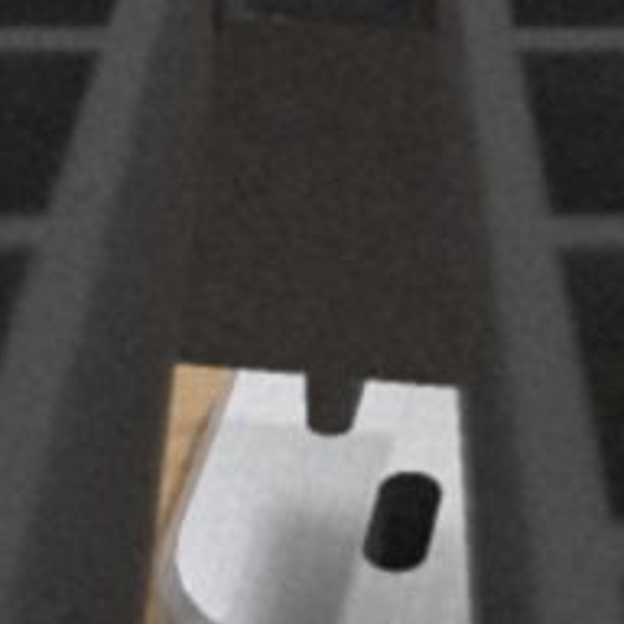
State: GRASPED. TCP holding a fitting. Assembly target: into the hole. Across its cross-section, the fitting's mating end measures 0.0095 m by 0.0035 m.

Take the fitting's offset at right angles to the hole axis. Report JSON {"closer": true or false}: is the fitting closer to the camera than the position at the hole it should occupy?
{"closer": false}
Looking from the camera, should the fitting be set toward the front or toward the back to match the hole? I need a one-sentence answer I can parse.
It should be set toward the front.
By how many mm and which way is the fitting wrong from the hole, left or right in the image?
4.7 mm left
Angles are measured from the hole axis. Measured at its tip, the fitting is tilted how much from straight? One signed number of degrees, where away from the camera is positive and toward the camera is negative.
-7°
